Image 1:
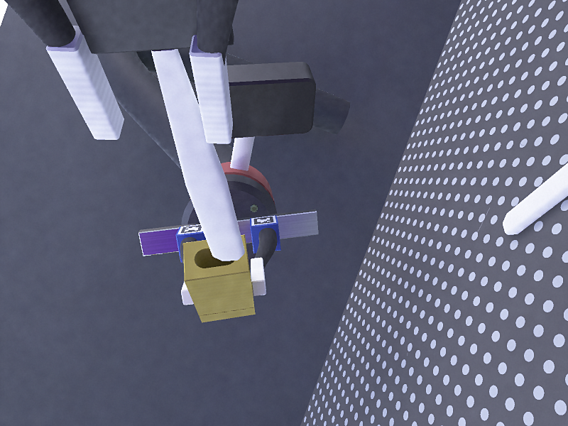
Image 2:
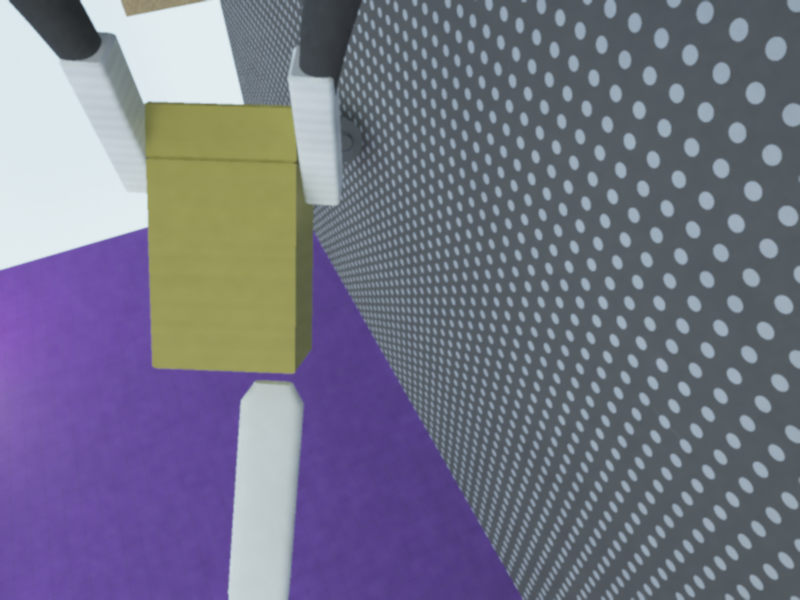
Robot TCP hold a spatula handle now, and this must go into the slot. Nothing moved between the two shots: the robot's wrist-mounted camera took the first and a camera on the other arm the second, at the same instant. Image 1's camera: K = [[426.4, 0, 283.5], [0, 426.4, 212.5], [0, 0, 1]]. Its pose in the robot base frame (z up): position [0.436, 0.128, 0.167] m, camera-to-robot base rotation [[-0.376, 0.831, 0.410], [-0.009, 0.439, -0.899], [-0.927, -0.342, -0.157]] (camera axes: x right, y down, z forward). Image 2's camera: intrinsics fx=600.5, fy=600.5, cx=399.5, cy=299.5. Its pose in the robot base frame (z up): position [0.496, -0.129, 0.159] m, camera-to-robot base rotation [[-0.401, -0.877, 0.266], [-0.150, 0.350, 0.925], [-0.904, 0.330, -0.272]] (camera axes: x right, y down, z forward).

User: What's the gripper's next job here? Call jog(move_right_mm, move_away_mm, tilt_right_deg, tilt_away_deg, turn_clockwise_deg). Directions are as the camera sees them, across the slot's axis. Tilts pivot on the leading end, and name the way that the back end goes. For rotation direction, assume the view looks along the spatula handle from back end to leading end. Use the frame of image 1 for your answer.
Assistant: jog(-5.3, 5.1, 3, -3, -8)
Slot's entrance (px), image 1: (215,256)
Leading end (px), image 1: (230,257)
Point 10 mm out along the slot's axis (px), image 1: (212,244)
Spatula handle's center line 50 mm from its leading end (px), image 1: (202,169)
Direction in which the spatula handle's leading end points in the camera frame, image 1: [0.06, 0.59, 0.81]
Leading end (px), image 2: (274,382)
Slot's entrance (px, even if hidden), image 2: (237,359)
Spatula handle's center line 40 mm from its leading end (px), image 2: (260,571)
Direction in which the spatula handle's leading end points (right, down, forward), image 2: [0.09, -0.99, -0.12]
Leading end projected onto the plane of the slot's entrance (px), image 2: (274,354)
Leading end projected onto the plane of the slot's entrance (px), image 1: (231,264)
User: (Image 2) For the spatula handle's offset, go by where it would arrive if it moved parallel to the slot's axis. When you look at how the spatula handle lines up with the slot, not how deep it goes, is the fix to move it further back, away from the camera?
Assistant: No
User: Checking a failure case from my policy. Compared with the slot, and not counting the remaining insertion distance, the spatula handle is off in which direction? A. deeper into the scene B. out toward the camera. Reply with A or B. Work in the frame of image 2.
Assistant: A
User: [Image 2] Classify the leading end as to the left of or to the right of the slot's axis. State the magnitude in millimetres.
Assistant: Right, 7 mm
